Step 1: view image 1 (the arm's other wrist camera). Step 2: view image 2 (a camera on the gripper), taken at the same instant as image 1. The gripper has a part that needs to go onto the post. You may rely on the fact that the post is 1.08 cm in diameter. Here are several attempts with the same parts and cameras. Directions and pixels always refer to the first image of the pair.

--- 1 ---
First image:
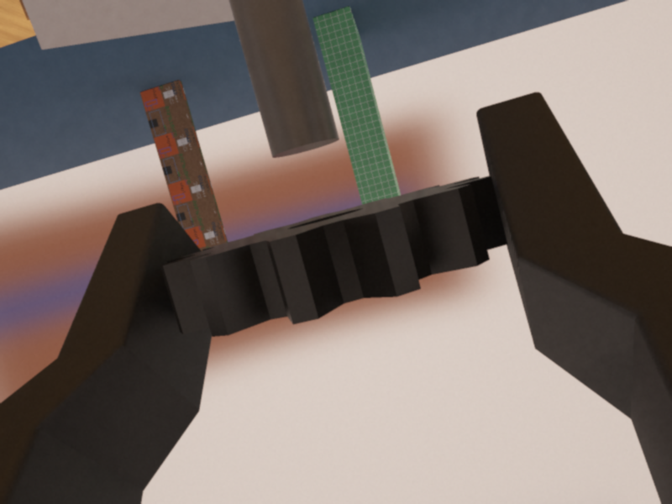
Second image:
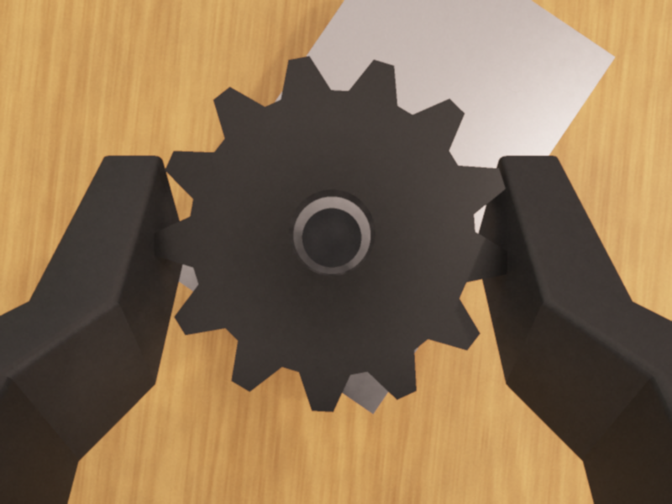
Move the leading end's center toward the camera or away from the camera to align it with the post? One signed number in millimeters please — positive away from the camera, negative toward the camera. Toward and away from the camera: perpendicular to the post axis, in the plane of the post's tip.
0.0
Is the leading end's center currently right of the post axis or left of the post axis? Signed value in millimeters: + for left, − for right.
0.0
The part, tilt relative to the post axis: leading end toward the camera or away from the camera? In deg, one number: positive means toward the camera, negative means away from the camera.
0
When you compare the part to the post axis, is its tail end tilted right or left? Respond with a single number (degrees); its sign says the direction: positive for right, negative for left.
0

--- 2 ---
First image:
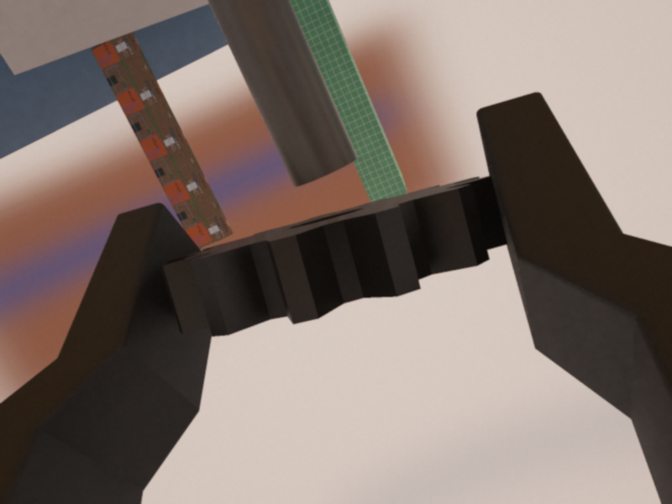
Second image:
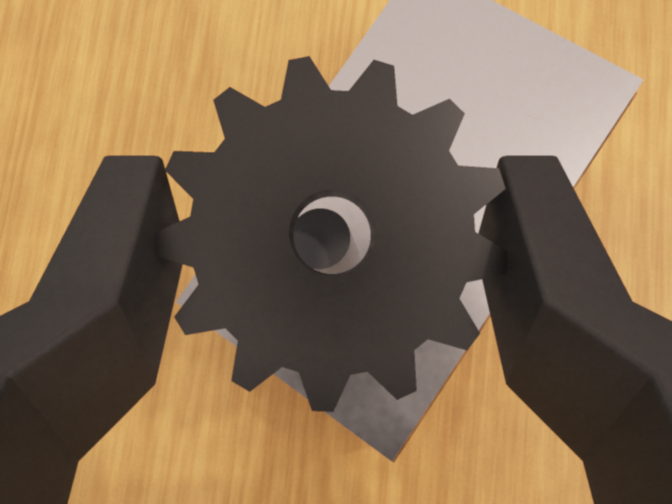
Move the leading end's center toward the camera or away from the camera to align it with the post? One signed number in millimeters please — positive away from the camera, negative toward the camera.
0.1
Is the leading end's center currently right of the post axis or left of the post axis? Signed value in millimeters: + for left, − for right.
3.1
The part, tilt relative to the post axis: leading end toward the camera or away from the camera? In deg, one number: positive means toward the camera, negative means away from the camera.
-7
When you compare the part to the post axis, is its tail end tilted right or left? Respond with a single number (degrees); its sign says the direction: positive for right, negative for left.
-9

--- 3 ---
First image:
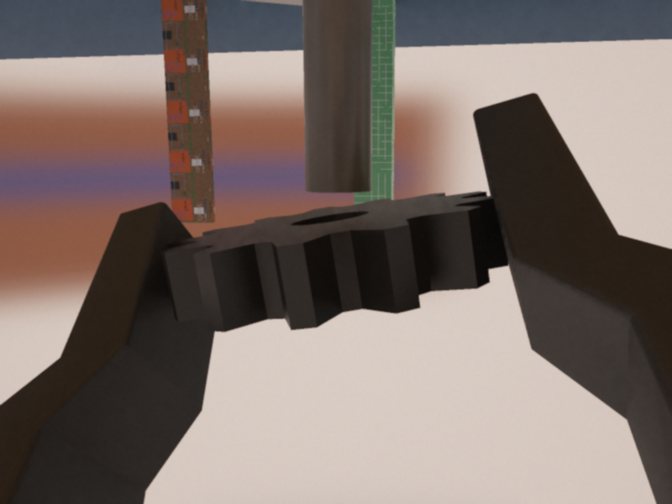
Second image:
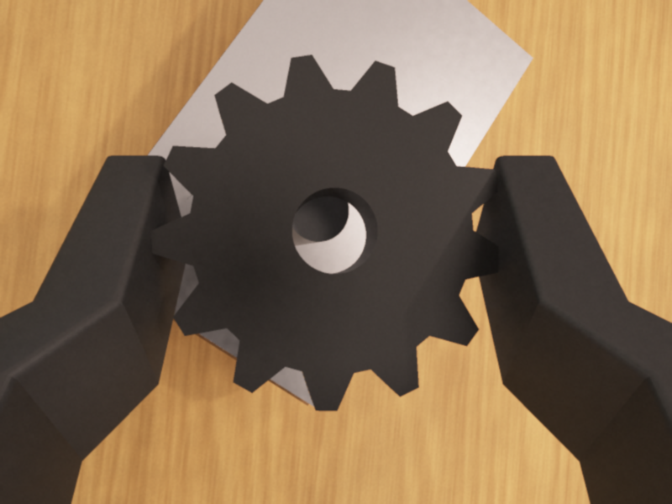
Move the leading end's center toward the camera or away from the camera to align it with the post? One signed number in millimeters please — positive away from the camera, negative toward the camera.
4.2
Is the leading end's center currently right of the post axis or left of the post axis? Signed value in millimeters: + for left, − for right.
1.5
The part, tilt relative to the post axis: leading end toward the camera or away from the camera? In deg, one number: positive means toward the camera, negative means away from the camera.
-1
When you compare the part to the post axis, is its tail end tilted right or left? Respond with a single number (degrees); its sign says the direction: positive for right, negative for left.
9

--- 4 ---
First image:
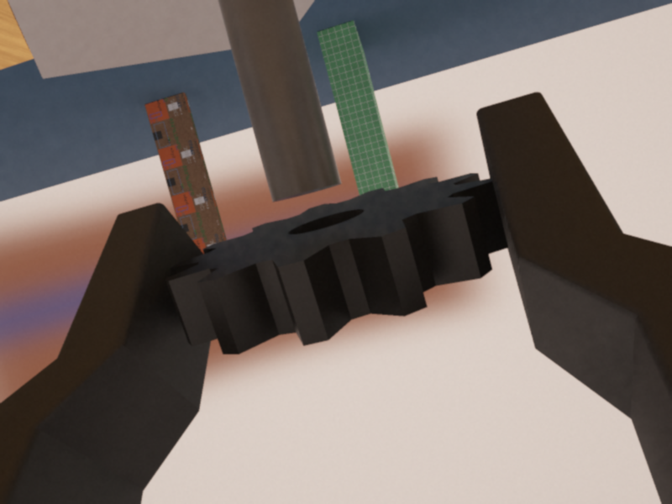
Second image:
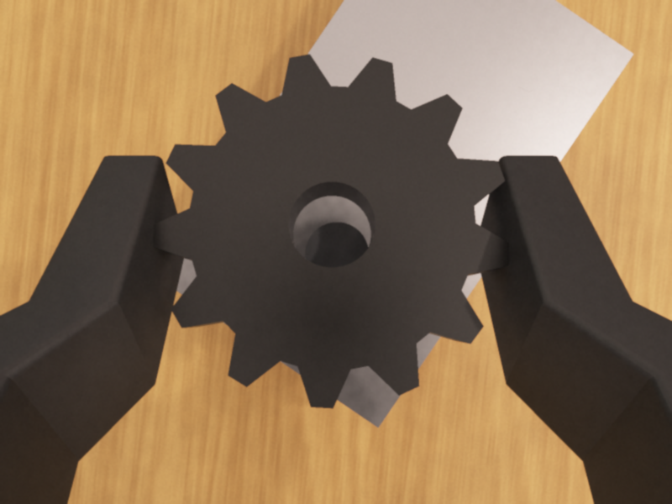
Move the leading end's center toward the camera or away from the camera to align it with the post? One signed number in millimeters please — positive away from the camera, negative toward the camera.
-2.9
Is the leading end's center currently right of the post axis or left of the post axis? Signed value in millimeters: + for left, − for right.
-1.7
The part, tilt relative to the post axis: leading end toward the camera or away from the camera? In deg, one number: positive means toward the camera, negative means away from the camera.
7
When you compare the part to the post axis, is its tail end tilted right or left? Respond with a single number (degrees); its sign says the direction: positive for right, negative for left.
2

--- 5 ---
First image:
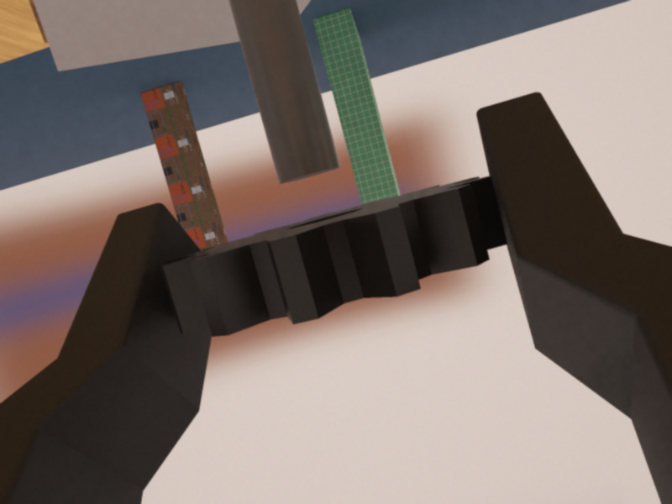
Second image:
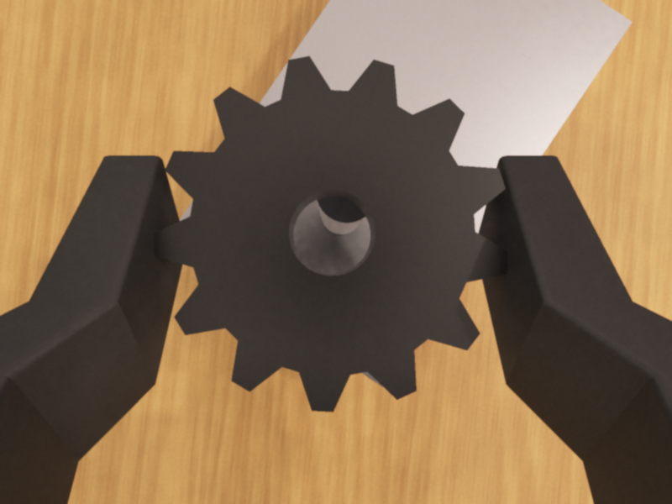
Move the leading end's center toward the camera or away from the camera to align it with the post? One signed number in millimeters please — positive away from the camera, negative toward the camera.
8.3
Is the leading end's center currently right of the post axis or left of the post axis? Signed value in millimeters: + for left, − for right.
-0.5
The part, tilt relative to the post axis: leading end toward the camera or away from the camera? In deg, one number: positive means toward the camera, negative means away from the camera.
0
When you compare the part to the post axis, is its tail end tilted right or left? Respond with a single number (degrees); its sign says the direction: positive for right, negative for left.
0
